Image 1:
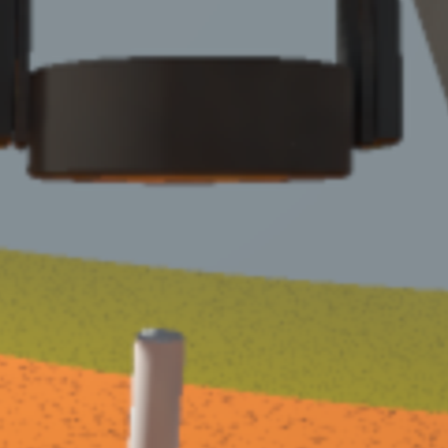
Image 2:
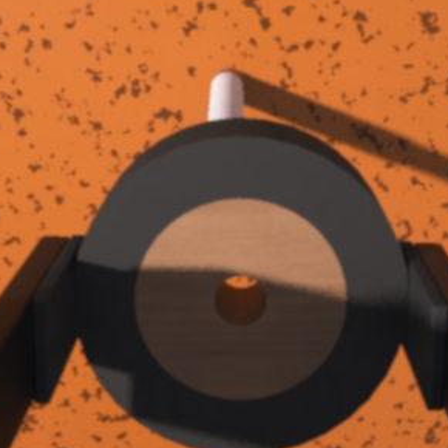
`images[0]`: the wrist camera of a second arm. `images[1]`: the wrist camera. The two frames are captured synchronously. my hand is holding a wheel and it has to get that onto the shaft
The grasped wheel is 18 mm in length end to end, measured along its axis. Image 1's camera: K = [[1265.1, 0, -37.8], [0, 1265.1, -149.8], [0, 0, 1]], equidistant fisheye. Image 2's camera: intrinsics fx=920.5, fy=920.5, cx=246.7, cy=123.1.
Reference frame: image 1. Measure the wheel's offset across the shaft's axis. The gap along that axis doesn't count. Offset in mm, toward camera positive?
-3.8 mm
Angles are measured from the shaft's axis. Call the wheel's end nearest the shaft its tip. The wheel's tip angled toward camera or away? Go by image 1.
toward
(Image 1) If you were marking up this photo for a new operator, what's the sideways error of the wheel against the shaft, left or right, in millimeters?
Right, 3.7 mm
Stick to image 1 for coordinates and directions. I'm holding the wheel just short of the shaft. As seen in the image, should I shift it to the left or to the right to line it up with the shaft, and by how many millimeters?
To the left, 3.7 mm
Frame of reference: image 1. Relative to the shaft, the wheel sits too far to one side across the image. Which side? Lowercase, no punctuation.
right
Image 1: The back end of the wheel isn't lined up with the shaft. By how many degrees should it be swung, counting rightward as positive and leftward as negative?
+2°
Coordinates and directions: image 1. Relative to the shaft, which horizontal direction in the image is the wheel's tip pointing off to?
Right
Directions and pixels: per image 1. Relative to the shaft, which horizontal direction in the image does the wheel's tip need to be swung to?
Left
